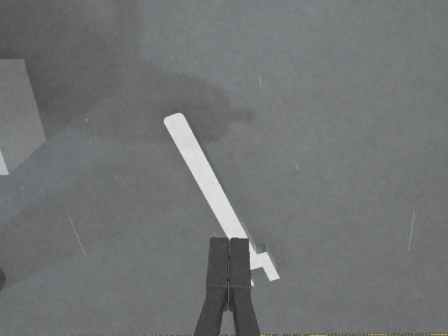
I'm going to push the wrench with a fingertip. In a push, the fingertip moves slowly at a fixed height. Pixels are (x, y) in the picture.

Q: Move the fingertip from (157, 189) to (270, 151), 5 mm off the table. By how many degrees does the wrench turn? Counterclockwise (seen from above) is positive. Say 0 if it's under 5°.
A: -38

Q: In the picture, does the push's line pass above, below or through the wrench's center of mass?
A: Above it

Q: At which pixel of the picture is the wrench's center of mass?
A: (227, 213)
